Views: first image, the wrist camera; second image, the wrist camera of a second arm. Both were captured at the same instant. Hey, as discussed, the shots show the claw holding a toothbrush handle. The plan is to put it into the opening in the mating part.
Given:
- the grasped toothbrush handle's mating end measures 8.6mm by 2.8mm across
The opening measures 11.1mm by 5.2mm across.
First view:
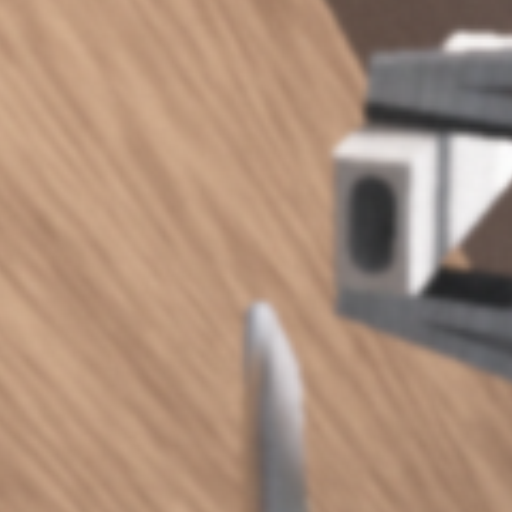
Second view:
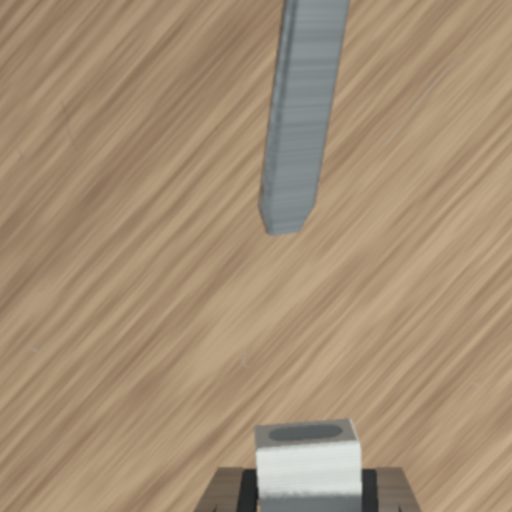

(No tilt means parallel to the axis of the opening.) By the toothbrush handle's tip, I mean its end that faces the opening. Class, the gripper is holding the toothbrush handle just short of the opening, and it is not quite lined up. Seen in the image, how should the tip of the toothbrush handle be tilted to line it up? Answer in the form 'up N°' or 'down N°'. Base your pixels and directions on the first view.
up 10°
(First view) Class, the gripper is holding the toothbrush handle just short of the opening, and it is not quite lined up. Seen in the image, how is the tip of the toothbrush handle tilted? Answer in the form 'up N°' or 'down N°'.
down 10°
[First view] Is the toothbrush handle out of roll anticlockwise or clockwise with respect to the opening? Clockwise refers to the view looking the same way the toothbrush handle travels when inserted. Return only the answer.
anticlockwise
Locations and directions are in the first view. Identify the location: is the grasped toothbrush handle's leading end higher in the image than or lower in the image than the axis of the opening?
lower
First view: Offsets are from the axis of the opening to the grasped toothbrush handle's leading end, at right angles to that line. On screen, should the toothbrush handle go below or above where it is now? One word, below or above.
above
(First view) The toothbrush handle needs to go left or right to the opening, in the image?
Right
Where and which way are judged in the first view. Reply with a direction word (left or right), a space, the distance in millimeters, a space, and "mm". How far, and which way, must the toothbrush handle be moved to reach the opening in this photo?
right 1.2 mm
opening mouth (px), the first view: x=372, y=225
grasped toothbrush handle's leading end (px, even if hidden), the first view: x=271, y=335
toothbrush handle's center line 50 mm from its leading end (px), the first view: x=274, y=468
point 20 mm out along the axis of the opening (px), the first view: x=314, y=287
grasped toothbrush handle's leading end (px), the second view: x=282, y=230
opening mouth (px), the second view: x=305, y=432
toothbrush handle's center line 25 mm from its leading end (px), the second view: x=310, y=44
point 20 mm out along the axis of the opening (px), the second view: x=299, y=301
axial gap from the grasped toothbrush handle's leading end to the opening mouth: 29.7 mm
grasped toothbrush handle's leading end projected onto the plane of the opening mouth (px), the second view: x=293, y=430
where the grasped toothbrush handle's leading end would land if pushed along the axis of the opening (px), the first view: x=361, y=239
